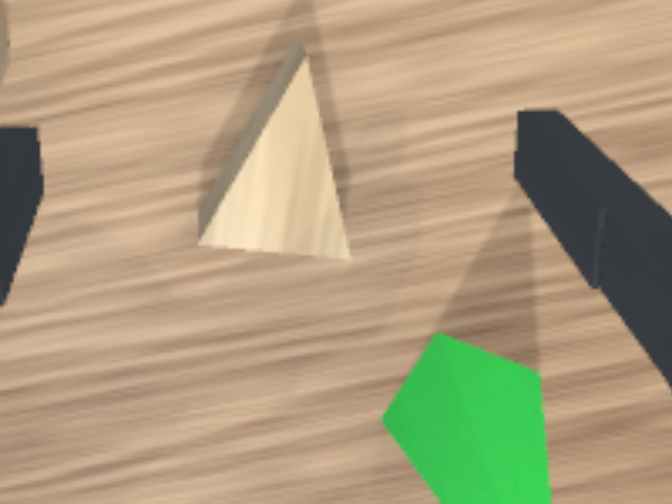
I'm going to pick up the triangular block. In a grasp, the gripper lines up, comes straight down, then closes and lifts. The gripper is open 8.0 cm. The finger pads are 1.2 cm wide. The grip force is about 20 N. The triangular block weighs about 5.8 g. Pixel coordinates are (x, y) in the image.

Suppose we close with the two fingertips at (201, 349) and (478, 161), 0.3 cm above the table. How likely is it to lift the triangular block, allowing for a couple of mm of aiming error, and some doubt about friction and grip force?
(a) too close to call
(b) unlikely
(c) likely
a
